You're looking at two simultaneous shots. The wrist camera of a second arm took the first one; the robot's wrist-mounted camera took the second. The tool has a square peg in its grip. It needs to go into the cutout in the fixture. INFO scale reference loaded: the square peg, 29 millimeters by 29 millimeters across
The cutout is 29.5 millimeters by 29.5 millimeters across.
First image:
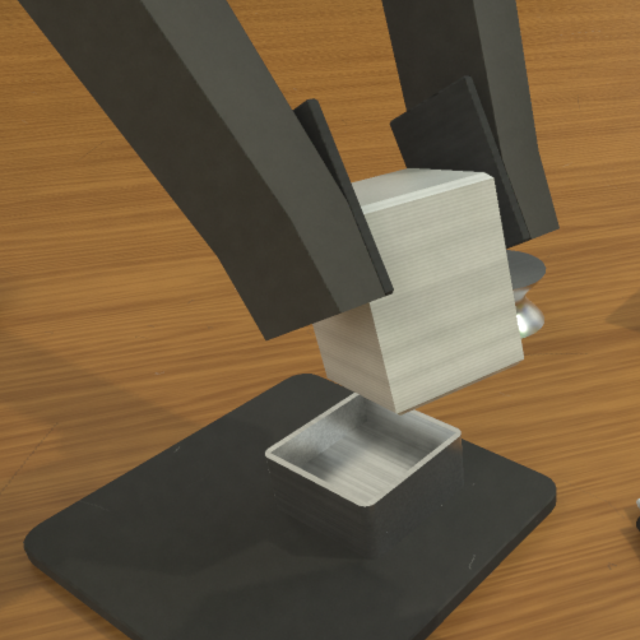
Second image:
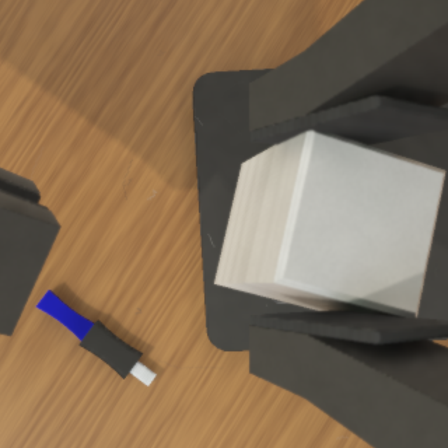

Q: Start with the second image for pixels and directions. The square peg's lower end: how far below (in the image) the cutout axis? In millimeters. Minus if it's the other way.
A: 2.4
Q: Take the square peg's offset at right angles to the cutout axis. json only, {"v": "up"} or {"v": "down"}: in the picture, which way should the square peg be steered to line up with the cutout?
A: {"v": "up"}
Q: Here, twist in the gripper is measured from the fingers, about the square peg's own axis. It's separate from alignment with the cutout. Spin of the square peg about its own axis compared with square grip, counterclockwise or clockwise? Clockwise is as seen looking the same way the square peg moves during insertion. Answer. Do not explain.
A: Clockwise
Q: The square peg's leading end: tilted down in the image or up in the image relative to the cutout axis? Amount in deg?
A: 3° up
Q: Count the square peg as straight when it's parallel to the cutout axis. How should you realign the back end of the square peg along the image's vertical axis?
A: Tilt it up
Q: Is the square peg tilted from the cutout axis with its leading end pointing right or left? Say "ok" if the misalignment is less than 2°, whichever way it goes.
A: Left
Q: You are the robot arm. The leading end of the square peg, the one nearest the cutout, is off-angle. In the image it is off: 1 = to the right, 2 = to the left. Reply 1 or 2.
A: 2
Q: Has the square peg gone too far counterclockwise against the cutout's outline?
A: No
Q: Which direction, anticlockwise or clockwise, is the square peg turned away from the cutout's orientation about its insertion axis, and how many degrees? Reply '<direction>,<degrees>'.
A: clockwise,17
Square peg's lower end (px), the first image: [424, 373]
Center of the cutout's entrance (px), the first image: [364, 442]
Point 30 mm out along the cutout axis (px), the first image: [348, 326]
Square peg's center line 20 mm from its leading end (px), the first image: [403, 278]
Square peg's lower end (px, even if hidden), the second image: [282, 239]
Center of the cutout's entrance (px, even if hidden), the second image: [334, 241]
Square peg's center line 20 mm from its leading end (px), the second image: [321, 232]
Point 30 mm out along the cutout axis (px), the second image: [368, 226]
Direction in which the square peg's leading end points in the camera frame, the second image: [-0.22, 0.04, 0.97]
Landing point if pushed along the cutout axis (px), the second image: [266, 250]
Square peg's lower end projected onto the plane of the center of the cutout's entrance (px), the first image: [432, 469]
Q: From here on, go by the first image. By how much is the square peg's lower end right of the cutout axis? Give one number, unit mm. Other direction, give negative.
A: 14.2
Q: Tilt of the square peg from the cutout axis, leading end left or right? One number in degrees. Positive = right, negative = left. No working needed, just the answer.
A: 7
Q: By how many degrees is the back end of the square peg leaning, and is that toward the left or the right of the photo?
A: 7°, toward the left.
